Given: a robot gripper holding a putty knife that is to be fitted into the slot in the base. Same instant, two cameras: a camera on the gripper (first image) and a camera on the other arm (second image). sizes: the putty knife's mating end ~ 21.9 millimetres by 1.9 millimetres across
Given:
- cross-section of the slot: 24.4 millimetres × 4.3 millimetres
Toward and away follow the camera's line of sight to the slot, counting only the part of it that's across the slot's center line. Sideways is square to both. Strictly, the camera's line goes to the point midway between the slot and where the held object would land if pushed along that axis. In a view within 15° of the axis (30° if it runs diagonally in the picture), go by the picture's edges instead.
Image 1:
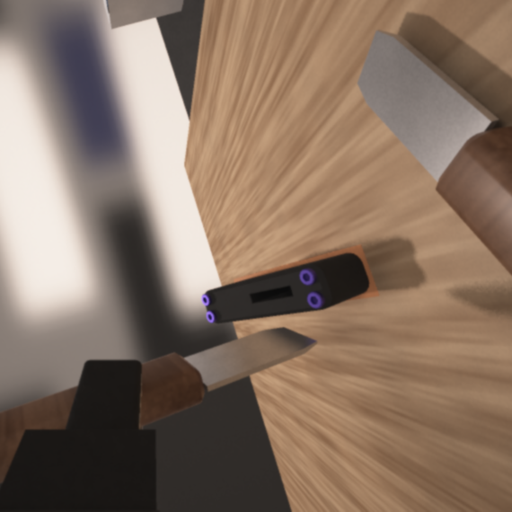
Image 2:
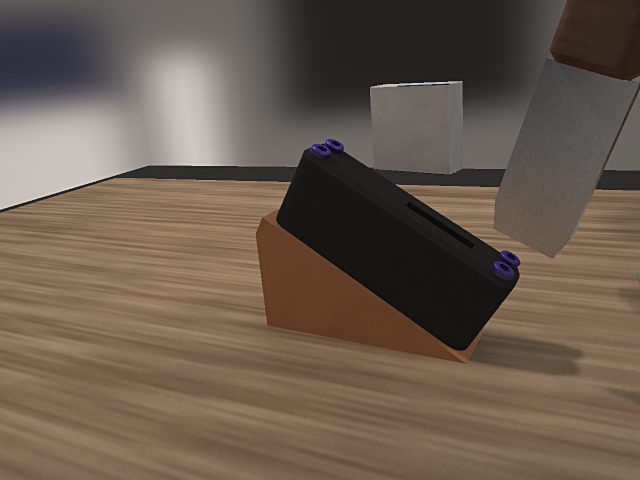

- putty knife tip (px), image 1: (299, 334)
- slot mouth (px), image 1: (270, 295)
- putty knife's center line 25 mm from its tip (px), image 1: (243, 355)
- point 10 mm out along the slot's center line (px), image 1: (254, 300)
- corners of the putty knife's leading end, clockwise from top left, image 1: (283, 326), (317, 340), (317, 343), (284, 329)
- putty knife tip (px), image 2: (522, 242)
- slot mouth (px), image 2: (439, 224)
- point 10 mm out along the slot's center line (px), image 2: (456, 198)
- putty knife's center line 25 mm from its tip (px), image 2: (558, 153)
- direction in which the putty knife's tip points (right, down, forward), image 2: [-0.18, 0.87, 0.45]
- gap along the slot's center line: 15.2 mm
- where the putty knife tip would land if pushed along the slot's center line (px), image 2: (491, 284)
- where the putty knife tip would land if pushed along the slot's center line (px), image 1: (324, 323)
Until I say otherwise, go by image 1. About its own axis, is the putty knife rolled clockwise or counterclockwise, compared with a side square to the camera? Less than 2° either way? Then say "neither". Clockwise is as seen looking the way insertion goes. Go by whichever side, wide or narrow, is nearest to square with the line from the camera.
clockwise
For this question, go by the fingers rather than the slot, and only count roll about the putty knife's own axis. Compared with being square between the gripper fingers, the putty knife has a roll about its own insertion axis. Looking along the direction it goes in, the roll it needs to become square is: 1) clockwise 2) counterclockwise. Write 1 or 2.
1
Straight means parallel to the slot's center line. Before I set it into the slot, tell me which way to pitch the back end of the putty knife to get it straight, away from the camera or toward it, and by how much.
Toward the camera by 13°
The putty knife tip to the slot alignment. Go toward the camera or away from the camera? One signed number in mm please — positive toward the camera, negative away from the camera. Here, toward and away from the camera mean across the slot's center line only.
-19.6
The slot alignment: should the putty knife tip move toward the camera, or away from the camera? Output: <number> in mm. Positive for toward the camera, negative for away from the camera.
-19.6
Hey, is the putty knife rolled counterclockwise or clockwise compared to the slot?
clockwise
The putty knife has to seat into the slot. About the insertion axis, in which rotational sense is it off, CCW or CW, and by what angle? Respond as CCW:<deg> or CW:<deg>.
CW:17
